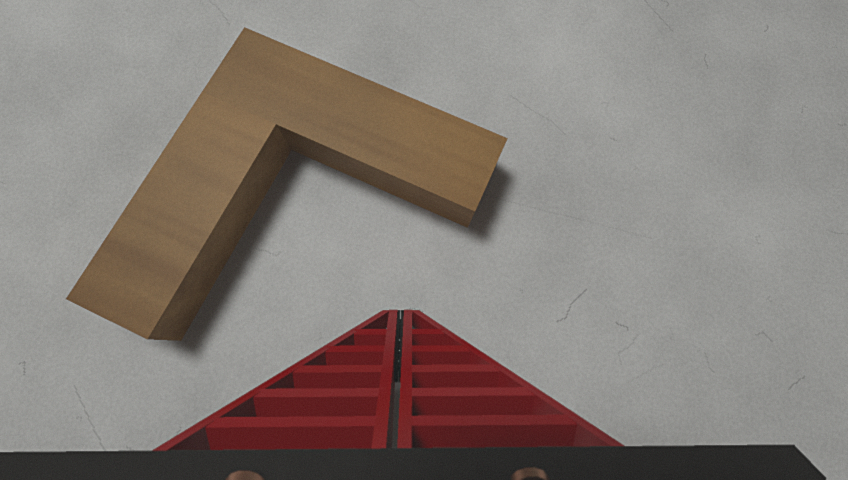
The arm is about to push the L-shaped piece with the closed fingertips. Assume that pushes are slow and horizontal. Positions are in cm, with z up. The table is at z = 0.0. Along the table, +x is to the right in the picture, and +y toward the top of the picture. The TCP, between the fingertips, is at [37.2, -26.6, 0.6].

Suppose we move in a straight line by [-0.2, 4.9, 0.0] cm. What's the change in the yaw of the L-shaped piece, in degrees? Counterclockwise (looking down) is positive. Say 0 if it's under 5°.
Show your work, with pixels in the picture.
The push goes from [400, 316] to [396, 130].
In the picture, it goes mostly up.
The center of mass is at [288, 165].
The push's line passes right of the center of mass.
Pushing up, right of the center of mass, turns it counterclockwise.
Answer: 20

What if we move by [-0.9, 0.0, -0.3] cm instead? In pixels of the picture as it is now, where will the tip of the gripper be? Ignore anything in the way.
[365, 317]
